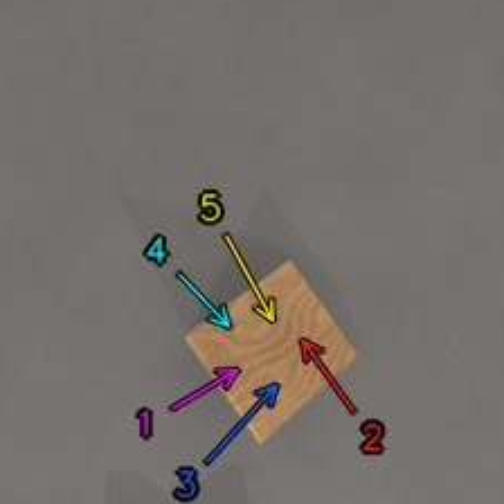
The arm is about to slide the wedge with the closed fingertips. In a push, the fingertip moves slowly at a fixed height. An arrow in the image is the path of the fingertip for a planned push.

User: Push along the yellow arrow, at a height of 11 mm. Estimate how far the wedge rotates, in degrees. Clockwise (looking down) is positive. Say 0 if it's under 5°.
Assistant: 26
